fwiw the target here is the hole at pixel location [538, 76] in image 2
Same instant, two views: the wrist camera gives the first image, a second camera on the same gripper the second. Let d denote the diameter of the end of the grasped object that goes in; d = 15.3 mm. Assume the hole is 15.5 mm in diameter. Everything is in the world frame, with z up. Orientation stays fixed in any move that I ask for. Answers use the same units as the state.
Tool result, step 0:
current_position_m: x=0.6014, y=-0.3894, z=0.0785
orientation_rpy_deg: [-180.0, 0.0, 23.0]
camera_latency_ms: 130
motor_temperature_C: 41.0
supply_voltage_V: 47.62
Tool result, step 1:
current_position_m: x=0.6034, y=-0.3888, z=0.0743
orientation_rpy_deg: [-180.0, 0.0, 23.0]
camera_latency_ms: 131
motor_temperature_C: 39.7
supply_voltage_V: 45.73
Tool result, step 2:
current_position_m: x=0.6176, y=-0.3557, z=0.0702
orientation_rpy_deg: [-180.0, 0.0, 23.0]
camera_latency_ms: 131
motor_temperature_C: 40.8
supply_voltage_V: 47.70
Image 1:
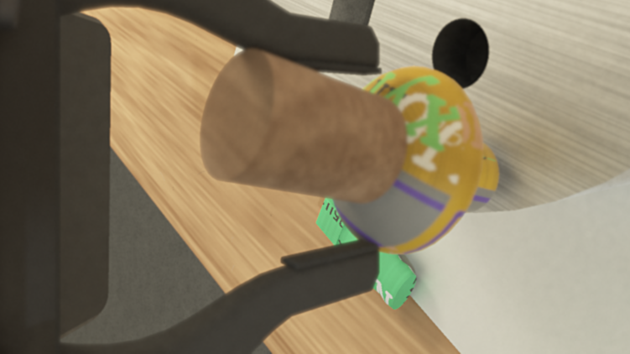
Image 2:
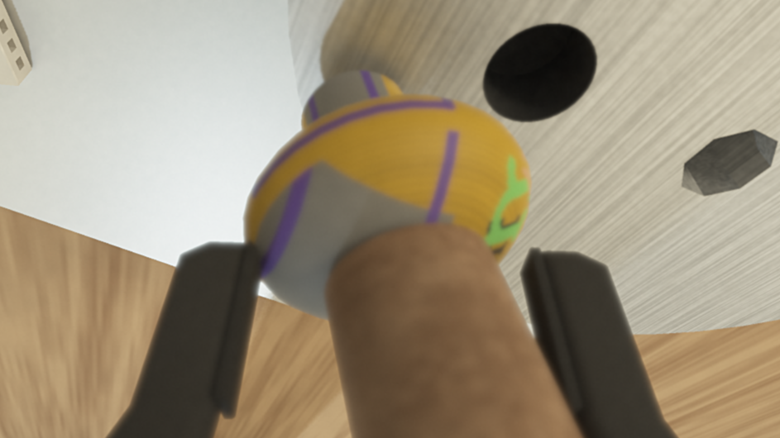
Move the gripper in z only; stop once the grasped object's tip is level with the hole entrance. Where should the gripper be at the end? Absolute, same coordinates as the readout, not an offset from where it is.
x=0.6176, y=-0.3557, z=0.0665
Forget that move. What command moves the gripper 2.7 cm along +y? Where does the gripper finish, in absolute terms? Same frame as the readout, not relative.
x=0.6176, y=-0.3287, z=0.0702
